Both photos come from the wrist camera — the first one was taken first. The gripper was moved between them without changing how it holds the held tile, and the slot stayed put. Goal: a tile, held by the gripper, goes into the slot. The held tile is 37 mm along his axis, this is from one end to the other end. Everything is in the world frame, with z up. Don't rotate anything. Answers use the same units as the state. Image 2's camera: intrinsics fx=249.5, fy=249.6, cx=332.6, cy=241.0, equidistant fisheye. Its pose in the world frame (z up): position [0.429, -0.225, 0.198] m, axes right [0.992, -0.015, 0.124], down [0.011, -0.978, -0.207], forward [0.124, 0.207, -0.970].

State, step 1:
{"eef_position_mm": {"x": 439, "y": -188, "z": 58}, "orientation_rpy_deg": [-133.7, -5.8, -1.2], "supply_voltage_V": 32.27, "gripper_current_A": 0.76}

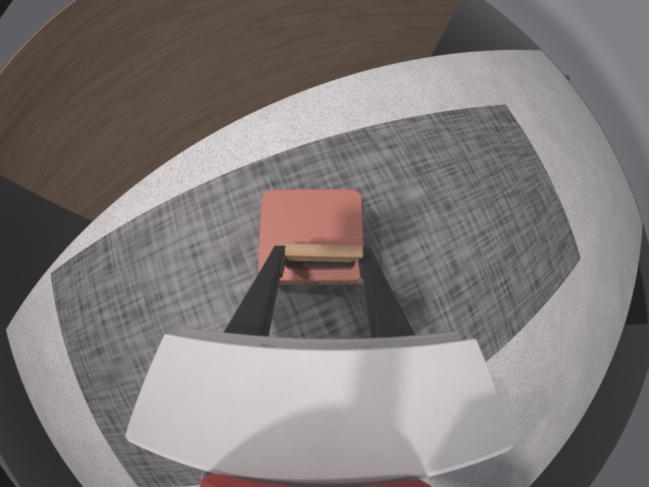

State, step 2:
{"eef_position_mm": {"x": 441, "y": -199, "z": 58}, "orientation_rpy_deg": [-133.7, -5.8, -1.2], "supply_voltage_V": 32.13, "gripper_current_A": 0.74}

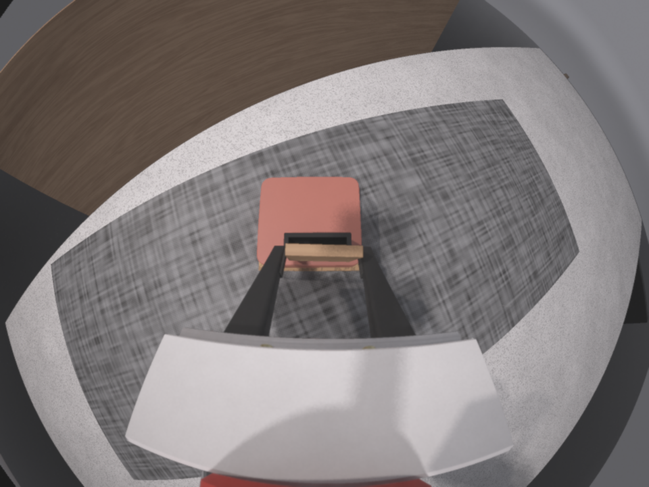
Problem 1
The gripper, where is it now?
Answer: {"x": 441, "y": -199, "z": 58}
